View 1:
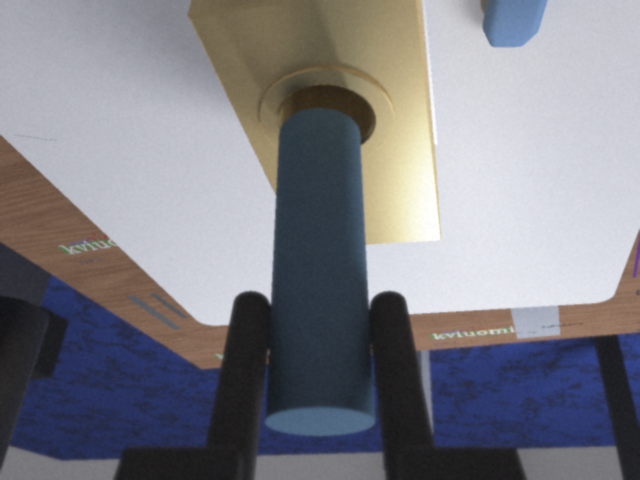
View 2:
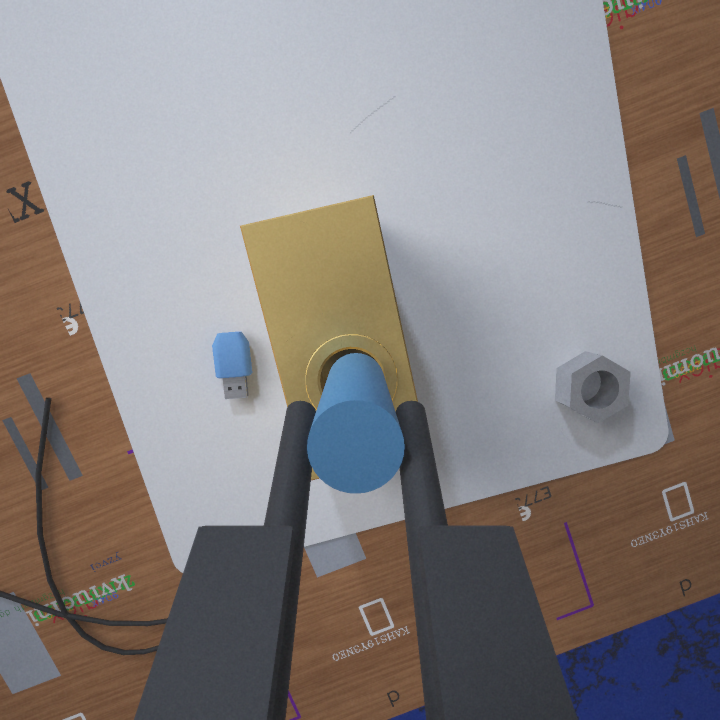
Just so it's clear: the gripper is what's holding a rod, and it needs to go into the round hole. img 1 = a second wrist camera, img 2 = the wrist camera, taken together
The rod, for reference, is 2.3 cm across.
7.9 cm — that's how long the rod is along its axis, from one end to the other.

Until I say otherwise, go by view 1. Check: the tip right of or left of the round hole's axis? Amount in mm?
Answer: 1.6 mm left
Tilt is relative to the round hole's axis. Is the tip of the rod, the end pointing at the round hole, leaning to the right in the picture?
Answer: No
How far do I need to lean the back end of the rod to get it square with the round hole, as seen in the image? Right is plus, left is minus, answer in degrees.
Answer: -3°
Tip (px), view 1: x=319, y=137
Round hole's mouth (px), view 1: x=326, y=122
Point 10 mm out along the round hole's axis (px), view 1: x=324, y=148
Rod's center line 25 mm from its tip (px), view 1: x=319, y=210
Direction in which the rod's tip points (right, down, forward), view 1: [0.00, -0.85, 0.53]
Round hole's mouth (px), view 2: x=351, y=380
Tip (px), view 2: x=356, y=381
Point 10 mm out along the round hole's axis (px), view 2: x=352, y=385
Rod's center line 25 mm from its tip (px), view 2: x=356, y=395
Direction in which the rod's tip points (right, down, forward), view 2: [0.00, -0.15, 0.99]
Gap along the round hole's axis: 5.2 mm
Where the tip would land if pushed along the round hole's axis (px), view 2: x=355, y=378
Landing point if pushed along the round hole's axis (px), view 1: x=320, y=123
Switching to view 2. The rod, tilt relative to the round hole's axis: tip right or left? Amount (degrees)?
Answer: 3° right
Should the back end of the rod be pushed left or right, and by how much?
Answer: Right, 3°
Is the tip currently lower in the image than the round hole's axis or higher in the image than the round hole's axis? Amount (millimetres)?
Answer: 0.8 mm higher
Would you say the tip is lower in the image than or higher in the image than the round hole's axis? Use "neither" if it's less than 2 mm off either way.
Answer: neither
